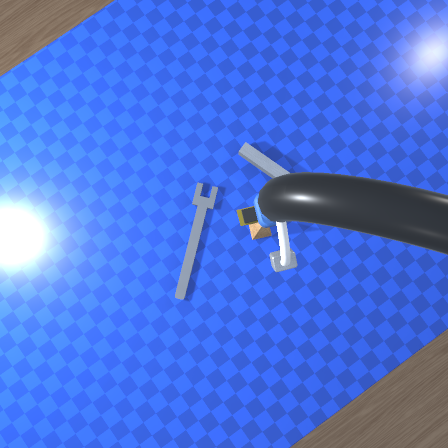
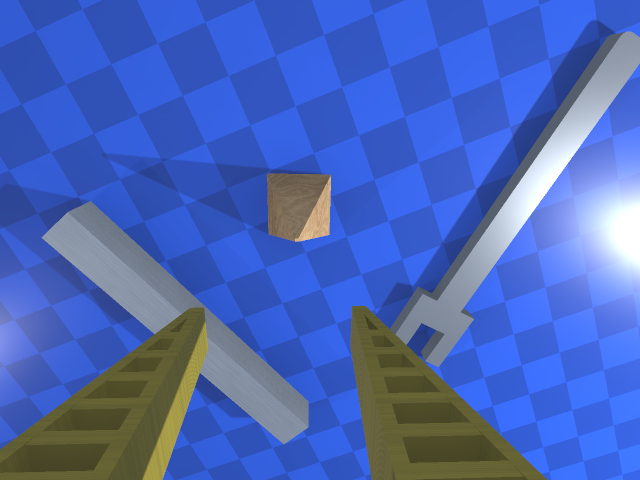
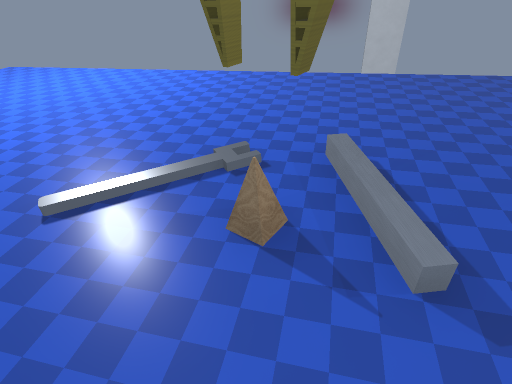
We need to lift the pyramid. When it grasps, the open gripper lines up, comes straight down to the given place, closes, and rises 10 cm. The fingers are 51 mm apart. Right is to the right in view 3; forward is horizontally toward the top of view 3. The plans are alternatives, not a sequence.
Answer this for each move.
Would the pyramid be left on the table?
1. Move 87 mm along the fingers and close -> No
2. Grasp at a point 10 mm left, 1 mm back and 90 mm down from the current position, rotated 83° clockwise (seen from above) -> No
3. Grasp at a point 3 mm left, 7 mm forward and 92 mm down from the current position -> No
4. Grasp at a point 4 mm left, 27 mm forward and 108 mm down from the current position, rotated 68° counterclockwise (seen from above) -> Yes
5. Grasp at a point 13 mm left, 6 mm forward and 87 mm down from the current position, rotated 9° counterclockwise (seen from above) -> No
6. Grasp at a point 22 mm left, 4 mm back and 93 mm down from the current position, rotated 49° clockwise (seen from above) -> Yes
